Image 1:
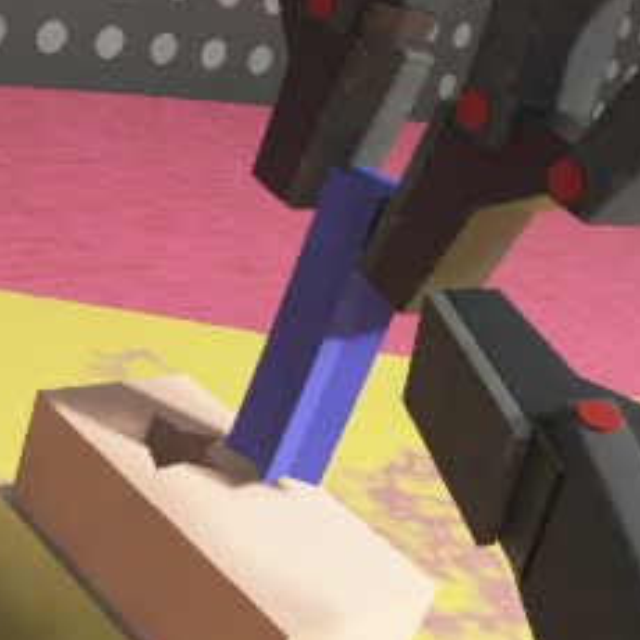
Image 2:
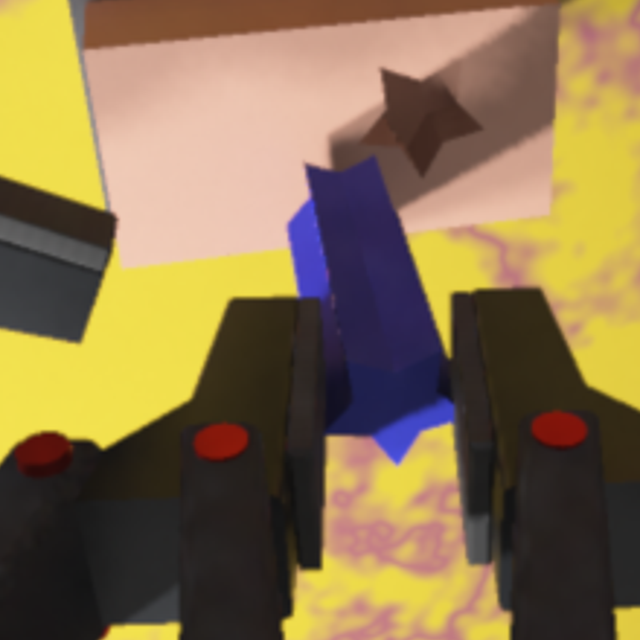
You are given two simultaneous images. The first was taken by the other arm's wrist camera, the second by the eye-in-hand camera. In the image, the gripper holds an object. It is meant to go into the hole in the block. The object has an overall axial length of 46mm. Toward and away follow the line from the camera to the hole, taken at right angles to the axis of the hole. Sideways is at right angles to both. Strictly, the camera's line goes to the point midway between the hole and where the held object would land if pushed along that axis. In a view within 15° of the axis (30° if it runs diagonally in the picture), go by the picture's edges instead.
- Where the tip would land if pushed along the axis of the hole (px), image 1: (267, 478)
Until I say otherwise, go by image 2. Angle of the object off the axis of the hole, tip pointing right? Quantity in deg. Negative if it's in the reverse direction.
3
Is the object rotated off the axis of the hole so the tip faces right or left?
Right
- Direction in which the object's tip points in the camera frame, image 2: [-0.15, -0.55, 0.82]
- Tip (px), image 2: (341, 202)
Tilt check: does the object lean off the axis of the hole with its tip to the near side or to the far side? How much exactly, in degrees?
0°
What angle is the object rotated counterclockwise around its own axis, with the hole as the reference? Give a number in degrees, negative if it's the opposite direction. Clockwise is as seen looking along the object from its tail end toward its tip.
0
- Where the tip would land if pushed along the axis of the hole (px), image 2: (337, 191)
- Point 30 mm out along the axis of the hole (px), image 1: (228, 268)
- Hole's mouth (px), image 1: (173, 444)
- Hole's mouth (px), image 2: (421, 116)
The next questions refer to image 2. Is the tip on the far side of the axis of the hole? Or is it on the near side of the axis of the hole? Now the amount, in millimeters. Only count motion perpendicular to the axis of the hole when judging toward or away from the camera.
Far side, 4.6 mm
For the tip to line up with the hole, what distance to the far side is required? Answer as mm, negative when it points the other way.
-4.6
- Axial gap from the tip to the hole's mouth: 3.5 mm
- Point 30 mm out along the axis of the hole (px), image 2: (480, 217)
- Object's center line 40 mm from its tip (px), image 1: (371, 221)
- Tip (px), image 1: (274, 459)
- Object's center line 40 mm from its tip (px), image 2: (387, 375)
